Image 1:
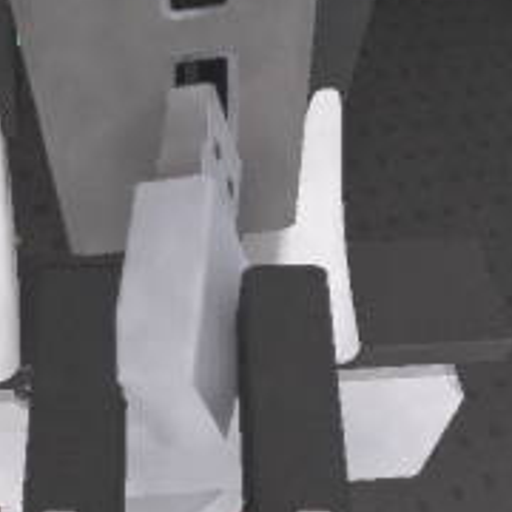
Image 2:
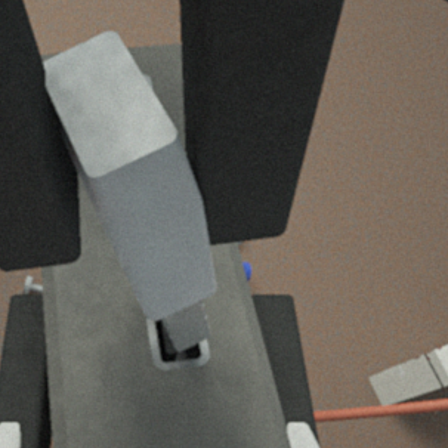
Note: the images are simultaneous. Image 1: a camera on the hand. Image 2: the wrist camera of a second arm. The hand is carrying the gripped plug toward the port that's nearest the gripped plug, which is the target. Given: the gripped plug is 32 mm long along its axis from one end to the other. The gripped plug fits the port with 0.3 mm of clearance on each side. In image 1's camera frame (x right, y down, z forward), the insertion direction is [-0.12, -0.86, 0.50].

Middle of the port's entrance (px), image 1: (202, 105)
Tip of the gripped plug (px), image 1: (206, 127)
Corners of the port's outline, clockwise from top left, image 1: (173, 62), (227, 55), (228, 144), (180, 150)
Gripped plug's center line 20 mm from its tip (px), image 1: (187, 296)
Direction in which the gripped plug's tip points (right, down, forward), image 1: [0.10, -0.86, 0.49]
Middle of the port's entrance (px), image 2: (173, 315)
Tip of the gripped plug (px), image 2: (175, 305)
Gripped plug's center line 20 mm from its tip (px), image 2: (140, 205)
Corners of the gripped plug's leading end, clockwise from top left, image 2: (141, 275), (172, 260), (212, 337), (177, 353)
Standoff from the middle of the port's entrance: 2.8 mm
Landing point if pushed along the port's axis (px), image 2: (173, 315)
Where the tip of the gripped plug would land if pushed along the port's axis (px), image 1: (202, 105)
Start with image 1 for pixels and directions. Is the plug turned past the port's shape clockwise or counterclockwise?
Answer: counterclockwise
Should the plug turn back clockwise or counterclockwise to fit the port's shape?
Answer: clockwise
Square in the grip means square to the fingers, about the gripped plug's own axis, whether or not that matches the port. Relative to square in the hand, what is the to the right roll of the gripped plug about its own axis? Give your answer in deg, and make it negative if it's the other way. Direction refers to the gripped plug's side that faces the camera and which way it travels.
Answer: -17
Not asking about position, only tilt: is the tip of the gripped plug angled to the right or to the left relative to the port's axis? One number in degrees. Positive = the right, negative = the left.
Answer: 13
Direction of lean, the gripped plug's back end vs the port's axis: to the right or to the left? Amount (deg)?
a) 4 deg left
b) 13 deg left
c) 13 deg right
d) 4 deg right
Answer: b
